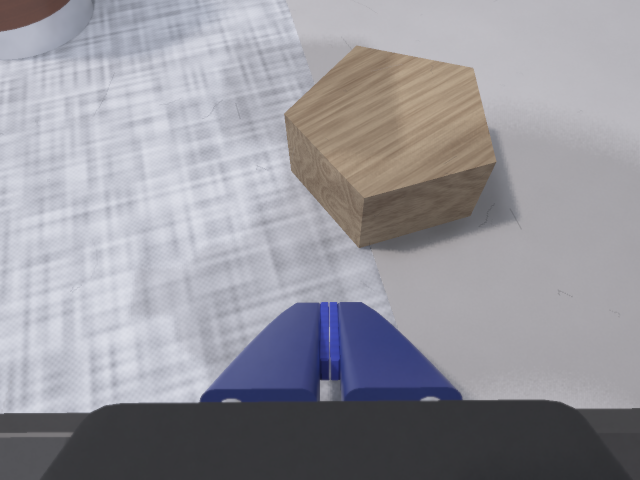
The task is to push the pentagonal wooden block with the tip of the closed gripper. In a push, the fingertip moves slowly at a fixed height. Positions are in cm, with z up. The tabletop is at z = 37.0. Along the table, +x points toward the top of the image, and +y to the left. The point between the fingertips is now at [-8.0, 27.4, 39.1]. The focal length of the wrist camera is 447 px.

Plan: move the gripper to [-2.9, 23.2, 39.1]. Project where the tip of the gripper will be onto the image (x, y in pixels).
[445, 171]

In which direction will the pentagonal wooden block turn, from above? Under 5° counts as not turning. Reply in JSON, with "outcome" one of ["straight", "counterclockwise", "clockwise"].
{"outcome": "counterclockwise"}

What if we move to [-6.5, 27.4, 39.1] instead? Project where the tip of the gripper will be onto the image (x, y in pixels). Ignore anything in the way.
[328, 264]

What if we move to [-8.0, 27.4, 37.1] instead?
[329, 333]

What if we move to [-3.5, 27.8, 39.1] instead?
[314, 188]

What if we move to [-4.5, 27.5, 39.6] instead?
[322, 204]
